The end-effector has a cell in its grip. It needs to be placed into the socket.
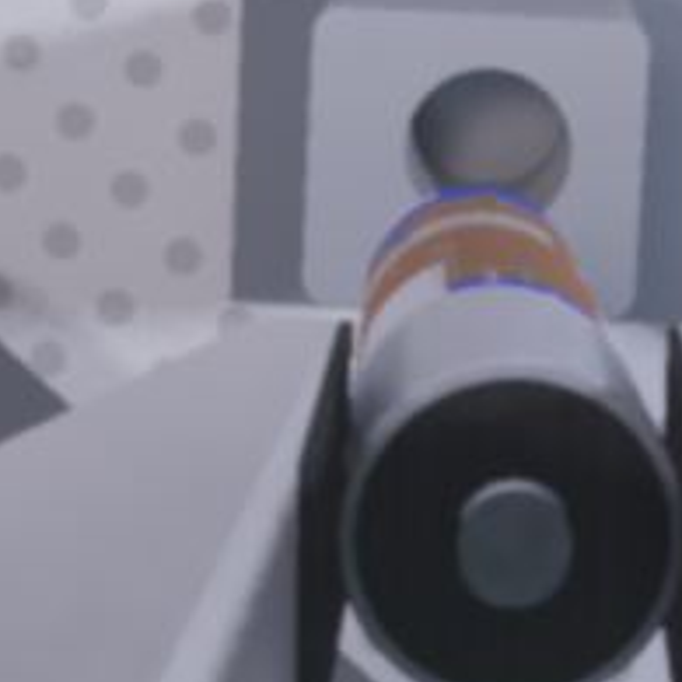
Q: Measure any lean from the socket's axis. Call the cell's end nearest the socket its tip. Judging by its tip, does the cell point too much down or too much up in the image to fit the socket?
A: down
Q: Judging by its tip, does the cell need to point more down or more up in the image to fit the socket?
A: up
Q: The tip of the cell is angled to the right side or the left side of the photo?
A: It is angled to the left side.
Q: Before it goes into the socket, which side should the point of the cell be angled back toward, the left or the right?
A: It should be angled back toward the right.
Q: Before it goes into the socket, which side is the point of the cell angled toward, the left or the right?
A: It's angled toward the left.
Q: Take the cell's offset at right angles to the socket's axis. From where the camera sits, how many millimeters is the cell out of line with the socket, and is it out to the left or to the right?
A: 1 mm, to the left
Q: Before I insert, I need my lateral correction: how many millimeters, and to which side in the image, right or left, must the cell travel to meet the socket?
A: 1 mm, right
